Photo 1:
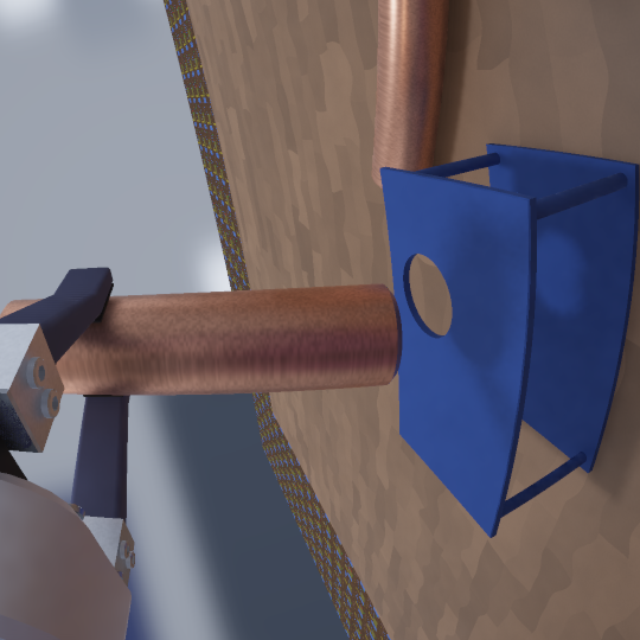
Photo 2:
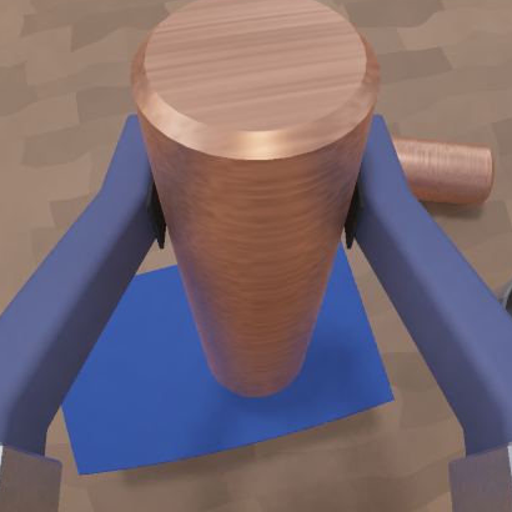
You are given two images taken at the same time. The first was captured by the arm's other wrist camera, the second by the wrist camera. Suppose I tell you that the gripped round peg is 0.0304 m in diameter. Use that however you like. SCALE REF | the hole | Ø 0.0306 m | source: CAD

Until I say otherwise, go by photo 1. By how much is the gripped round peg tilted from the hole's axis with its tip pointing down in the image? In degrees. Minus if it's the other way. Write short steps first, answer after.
Tip at (389, 334)
50 mm back along its center line: (223, 342)
If it were straight, that would be at (231, 386)
The difference has a component of 45.1 px up in the image
At about 3.47 px/mm, that's 45.1 / 3.47 = 13.0 mm
Its tail end leans asin(13.0 / 50) = 15° that way, so its tip points down in the image
Answer: 15
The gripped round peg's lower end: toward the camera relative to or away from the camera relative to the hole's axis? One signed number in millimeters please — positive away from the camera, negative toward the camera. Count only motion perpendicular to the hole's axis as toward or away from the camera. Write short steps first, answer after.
Tip at (389, 334), hole at (426, 296)
Gap along the axis ≈ 26.0 mm
Pushed straight in, it lands at (455, 308)
Its miss has a component of 24.3 px toward the camera
Scale that way ≈ 1.53 px/mm
Offset = 24.3 / 1.53 = 15.9 mm
Answer: -15.9
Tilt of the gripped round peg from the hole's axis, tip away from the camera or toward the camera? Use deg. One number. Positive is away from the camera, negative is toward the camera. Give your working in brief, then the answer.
If it were straight, the gripped round peg would be seen about 65° from end-on
It's seen about 74° from end-on
Its tail end leans 74 - 65 = 9° away from the camera, so its tip points toward the camera
Answer: -9
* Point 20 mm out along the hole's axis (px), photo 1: (378, 313)
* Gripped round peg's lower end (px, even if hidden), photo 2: (255, 352)
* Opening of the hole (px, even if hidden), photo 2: (242, 309)
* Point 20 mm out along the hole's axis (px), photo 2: (236, 304)
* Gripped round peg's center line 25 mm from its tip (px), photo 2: (255, 326)
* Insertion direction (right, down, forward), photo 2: [0.08, 0.42, 0.90]
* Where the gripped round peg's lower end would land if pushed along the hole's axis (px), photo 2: (260, 352)
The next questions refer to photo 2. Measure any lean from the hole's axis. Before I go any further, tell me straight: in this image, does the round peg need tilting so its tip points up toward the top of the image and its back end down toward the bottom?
Yes
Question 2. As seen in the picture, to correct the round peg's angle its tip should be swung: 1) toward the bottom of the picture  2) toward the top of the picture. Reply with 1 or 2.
2
